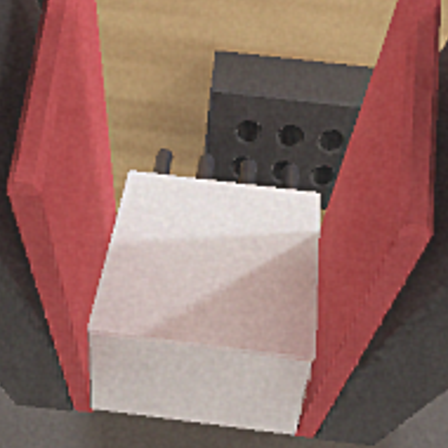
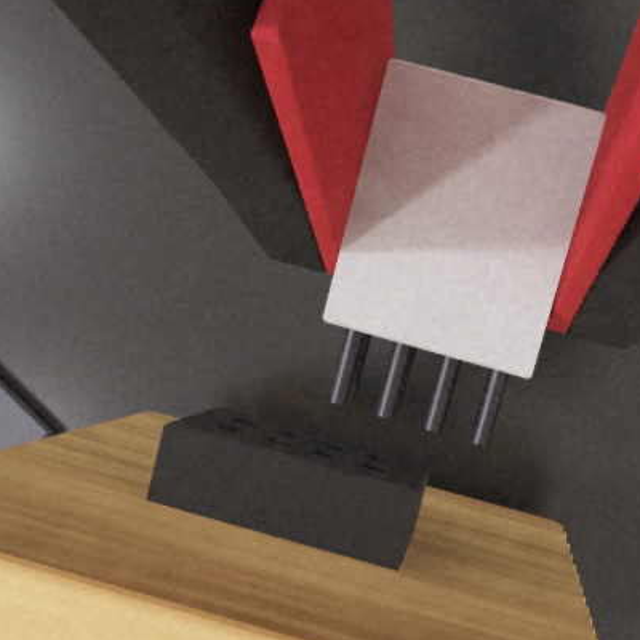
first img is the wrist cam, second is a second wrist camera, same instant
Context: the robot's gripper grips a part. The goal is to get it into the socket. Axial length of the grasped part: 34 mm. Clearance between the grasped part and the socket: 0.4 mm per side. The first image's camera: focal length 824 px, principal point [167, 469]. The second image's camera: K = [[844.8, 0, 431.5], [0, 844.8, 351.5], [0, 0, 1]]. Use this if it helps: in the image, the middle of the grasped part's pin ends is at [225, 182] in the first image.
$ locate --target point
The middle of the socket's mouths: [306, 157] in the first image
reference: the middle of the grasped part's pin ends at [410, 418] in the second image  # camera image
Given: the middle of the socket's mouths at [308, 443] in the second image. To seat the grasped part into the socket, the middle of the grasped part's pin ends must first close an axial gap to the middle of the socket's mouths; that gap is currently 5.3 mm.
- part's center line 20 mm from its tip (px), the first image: [209, 290]
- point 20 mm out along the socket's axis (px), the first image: [303, 268]
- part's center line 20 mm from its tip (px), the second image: [460, 234]
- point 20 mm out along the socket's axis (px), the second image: [354, 260]
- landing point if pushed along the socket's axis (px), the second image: [398, 466]
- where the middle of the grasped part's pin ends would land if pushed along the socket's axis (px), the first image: [228, 155]
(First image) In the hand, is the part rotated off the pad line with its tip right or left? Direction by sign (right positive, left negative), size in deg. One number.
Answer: +1
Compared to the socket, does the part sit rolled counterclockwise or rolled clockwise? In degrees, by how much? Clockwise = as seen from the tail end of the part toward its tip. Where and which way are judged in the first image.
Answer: 0 deg
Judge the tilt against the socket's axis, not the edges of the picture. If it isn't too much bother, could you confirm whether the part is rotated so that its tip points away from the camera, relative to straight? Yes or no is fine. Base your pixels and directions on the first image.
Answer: Yes
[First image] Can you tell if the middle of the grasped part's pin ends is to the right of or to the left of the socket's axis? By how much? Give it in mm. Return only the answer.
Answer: 10 mm left
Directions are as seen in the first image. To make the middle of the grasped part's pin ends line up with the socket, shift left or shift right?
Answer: right
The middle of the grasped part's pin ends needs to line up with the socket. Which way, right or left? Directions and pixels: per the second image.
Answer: left
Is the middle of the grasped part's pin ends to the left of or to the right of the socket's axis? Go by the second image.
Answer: right
